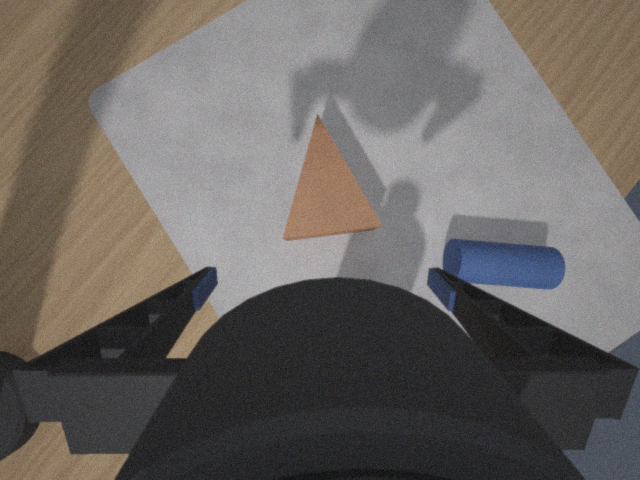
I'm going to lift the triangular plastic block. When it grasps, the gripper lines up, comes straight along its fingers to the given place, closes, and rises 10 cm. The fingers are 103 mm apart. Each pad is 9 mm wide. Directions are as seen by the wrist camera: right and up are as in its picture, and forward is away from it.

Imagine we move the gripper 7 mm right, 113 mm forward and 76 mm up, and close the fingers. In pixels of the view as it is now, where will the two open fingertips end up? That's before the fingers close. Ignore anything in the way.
(270, 170) and (390, 172)

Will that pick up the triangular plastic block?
Yes.
